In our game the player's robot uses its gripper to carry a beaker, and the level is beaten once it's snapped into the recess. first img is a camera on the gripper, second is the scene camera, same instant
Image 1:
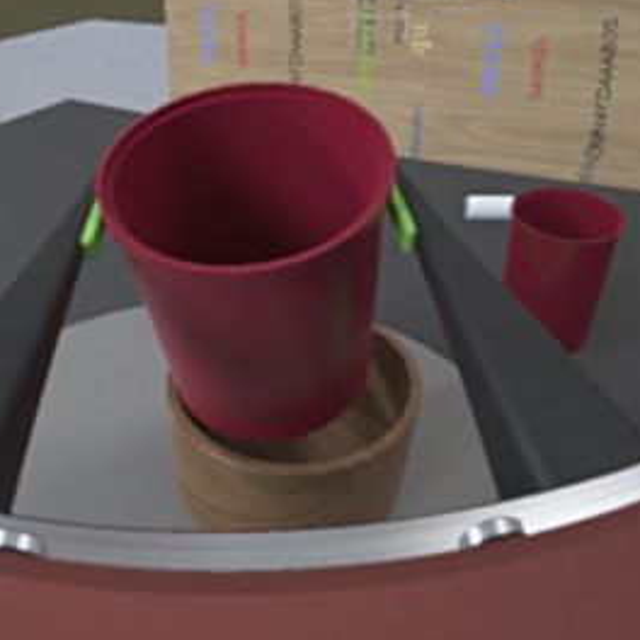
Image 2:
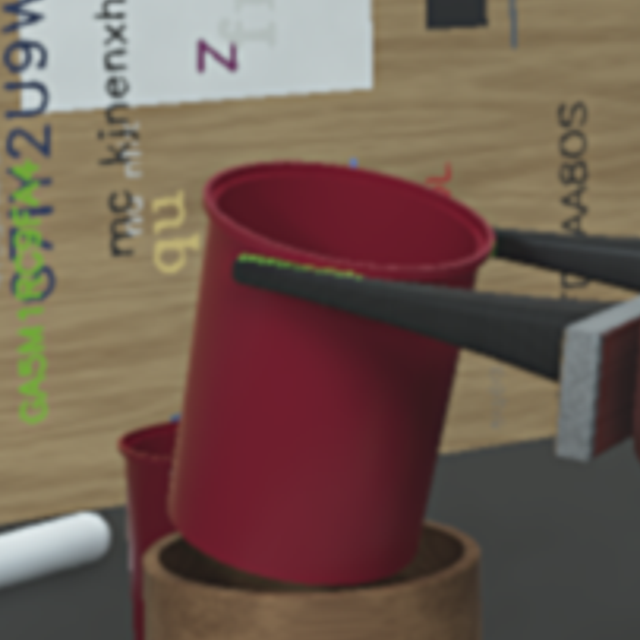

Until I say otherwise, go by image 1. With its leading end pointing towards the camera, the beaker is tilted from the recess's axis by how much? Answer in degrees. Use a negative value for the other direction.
-16
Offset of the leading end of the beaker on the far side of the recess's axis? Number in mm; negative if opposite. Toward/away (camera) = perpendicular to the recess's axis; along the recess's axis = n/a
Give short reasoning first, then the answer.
Image 1: leading end at (271, 356), recess at (294, 376)
Image 2: leading end at (293, 522), recess at (311, 551)
Let g be the gap along the axis, d the offset away from image 1's camera, and s the offset to the right in image 1
s ≈ -5.6 mm
In image 1 it looks 4.7 mm out along the axis: 0.74 g + 0.68 d + 0.02 s = 4.7
In image 2 it looks -3.1 mm across the axis (right is positive): -0.84 d + 0.55 s = -3.1
Solving: g = 6.5 mm, d = 0.0 mm
Final answer: 0.0
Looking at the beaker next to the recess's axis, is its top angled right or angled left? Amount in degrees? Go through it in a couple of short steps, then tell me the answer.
Leading end at (271, 356)
50 mm back along its center line: (249, 201)
If it were straight, that would be at (271, 161)
The difference has a component of 19.8 px left
At about 5.33 px/mm, that's 19.8 / 5.33 = 3.7 mm
Its top leans asin(3.7 / 50) = 4° that way, so its leading end points right
Final answer: 4° left
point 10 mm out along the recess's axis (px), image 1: (295, 345)
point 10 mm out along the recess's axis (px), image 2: (310, 497)
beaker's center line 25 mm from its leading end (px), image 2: (316, 395)
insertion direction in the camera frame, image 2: [0.02, 1.00, 0.09]
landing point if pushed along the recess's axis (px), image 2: (294, 558)
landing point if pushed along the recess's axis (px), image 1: (270, 376)
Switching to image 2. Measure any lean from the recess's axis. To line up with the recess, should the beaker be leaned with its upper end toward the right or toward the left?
Its upper end should be leaned toward the left.
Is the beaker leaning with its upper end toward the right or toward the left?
Its upper end is leaning toward the right.
